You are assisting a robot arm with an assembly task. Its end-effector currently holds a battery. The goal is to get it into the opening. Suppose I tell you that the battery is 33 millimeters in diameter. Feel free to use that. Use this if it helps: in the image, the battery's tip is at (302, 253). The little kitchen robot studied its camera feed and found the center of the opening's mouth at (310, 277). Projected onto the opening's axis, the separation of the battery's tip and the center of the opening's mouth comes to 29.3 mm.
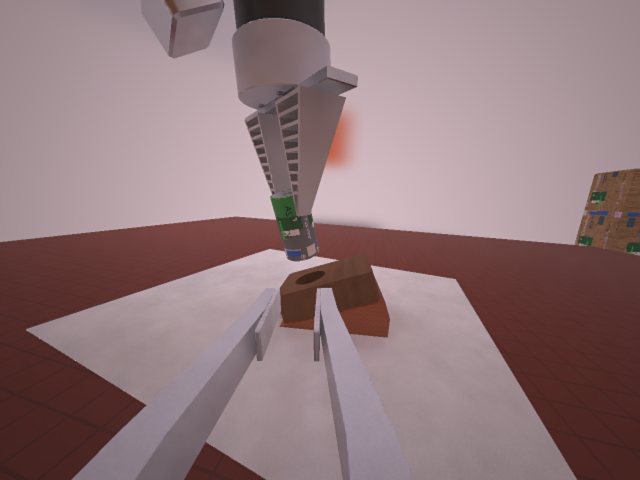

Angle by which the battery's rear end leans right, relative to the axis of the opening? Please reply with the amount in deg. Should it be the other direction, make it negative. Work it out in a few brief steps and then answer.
Tip at (302, 253)
50 mm back along its center line: (291, 204)
If it were straight, that would be at (286, 204)
The difference has a component of 4.1 px right
At about 1.08 px/mm, that's 4.1 / 1.08 = 3.8 mm
Its rear end leans asin(3.8 / 50) = 4° that way, so its tip points left
=> 4
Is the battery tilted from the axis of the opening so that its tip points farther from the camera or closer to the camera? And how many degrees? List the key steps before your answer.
If it were straight, the battery would be seen about 79° from end-on
It's seen about 64° from end-on
Its rear end leans 79 - 64 = 15° closer to the camera, so its tip points farther from the camera
=> Farther, 15°
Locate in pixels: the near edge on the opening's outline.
(311, 282)
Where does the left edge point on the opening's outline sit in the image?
(295, 282)
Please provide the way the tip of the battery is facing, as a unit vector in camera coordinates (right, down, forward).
[0.17, 0.90, 0.41]
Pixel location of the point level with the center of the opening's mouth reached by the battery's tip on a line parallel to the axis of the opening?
(311, 279)
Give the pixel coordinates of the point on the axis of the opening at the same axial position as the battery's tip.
(301, 251)
